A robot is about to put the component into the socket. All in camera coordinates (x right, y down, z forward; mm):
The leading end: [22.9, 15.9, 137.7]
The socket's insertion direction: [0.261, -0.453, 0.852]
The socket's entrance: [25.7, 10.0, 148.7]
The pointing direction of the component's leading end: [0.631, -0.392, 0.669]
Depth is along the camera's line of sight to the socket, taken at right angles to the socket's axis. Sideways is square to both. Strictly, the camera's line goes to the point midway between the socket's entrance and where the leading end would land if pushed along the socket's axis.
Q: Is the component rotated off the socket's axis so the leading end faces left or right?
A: right
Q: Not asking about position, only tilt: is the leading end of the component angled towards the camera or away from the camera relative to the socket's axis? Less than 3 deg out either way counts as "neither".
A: towards
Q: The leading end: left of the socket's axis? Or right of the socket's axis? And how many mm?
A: right, 1 mm
